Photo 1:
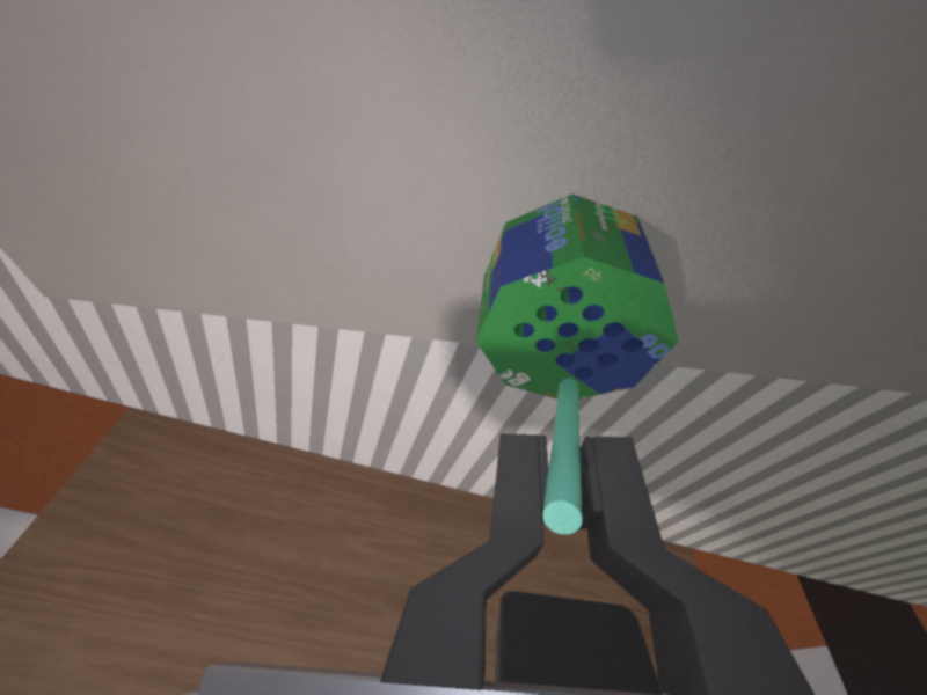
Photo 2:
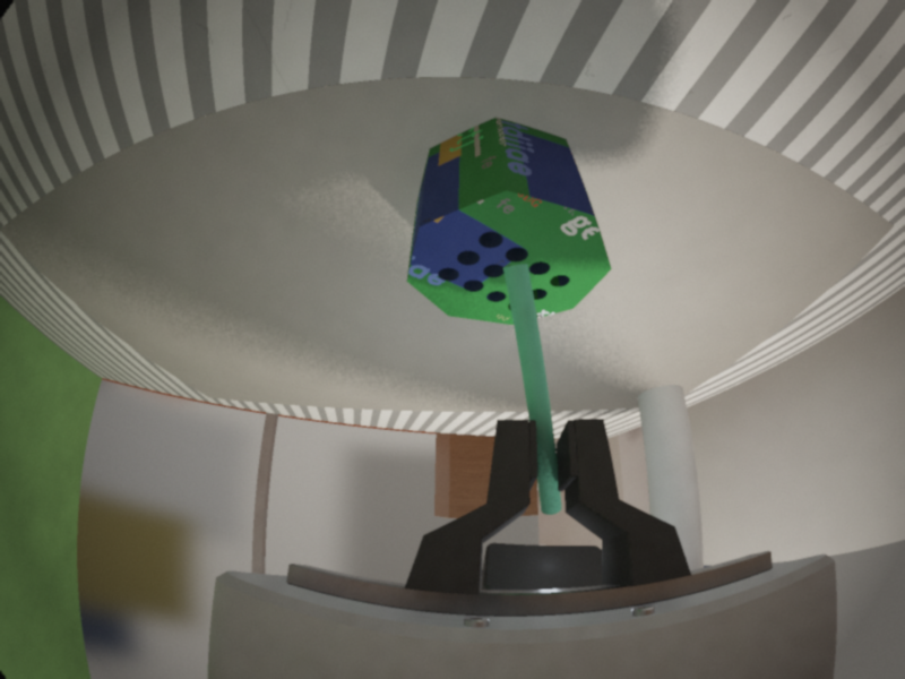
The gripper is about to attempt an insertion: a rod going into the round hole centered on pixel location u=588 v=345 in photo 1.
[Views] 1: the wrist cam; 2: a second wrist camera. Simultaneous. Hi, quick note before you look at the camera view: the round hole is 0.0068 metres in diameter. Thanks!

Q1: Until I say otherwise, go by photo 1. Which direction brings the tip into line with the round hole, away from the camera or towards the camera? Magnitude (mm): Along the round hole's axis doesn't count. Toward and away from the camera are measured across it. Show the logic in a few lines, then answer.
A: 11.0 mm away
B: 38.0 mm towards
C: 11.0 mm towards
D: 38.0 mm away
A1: Photo 1: tip at [568, 387], round hole at [588, 345]
Photo 2: tip at [515, 266], round hole at [493, 271]
Let g be the gap along the axis, d the offset away from photo 1's camera, and s the offset to the right in photo 1
s ≈ -8.1 mm
In photo 1 it looks 13.5 mm out along the axis: 0.71 g + 0.7 d + 0.03 s = 13.5
In photo 2 it looks -1.0 mm out along the axis: 0.79 g - 0.61 d + 0.12 s = -1.0
Solving: g = 8.5 mm, d = 11.0 mm
Final answer: C
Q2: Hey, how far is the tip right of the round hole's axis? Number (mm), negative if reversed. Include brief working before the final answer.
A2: Tip at [568, 387], round hole at [588, 345]
Gap along the axis ≈ 8.4 mm
Pushed straight in, it lands at [566, 369]
Its miss has a component of 23.9 px left
Scale that way ≈ 2.97 px/mm
Offset = 23.9 / 2.97 = 8.0 mm
Final answer: -8.0
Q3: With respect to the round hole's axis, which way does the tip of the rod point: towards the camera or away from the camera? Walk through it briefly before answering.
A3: If it were straight, the rod would be seen about 51° from end-on
It's seen about 18° from end-on
Its rear end leans 51 - 18 = 33° towards the camera, so its tip points away from the camera
Final answer: away
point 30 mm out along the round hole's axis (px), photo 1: [599, 419]
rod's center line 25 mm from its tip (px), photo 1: [567, 414]
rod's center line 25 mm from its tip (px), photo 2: [531, 357]
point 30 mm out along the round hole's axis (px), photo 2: [498, 360]
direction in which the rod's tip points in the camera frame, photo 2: [-0.18, -0.98, -0.09]
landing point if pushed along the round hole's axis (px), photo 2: [513, 243]
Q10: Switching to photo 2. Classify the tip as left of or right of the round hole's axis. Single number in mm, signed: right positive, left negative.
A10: +6.3
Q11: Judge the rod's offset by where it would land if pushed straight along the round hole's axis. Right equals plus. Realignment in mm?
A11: -6.3 mm
